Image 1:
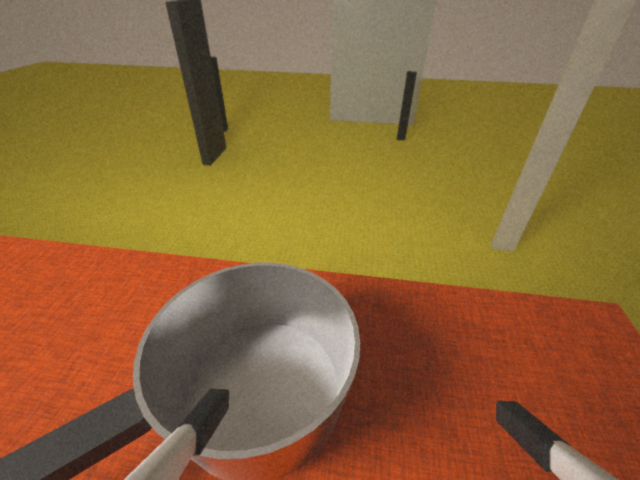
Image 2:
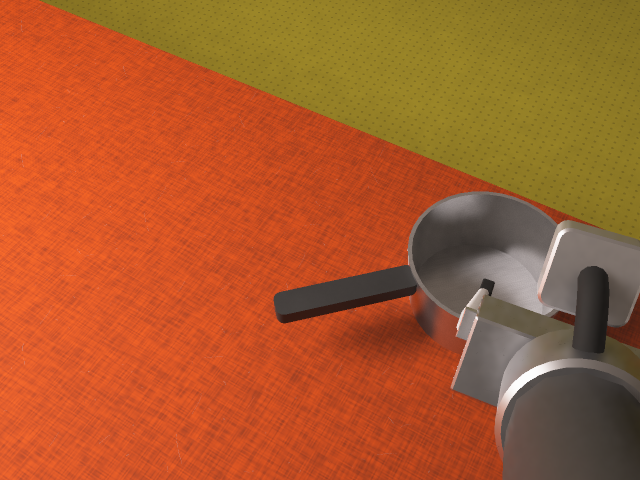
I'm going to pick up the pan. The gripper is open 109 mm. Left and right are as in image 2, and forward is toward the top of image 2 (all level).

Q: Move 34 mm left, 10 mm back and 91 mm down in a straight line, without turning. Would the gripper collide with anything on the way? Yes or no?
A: No
